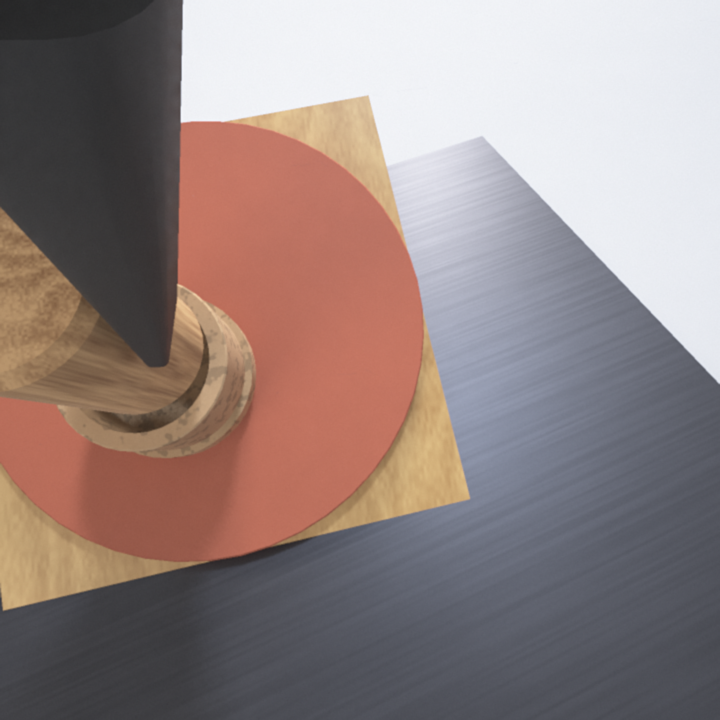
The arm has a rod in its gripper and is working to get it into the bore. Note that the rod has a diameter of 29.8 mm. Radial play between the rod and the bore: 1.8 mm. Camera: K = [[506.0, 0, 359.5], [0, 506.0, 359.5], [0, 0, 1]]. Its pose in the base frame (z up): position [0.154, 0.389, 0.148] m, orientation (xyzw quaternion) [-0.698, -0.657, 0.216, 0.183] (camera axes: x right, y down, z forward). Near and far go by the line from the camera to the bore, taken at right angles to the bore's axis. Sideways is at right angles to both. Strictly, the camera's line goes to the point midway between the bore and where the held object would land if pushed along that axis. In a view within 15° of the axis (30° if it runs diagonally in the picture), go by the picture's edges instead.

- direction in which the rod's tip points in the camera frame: [-0.03, 0.16, 0.99]
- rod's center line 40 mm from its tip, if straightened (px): (39, 304)
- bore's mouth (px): (138, 361)
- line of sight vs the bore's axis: 24 degrees
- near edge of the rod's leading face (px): (191, 372)
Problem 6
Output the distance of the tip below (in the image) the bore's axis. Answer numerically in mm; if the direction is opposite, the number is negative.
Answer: -2.6
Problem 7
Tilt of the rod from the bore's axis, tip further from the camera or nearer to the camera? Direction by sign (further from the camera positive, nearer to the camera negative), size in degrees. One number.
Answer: 0
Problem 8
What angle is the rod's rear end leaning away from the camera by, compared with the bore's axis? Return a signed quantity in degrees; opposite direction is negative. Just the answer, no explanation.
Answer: 0
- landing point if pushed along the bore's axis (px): (143, 352)
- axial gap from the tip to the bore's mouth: 1.6 mm
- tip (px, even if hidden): (141, 350)
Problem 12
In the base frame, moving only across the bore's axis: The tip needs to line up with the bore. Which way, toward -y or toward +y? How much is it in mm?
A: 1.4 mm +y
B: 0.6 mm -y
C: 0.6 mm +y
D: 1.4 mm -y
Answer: D
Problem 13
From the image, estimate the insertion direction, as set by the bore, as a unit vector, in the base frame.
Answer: [-0.40, -0.07, -0.91]
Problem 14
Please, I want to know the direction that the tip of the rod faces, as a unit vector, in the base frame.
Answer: [-0.40, -0.07, -0.91]
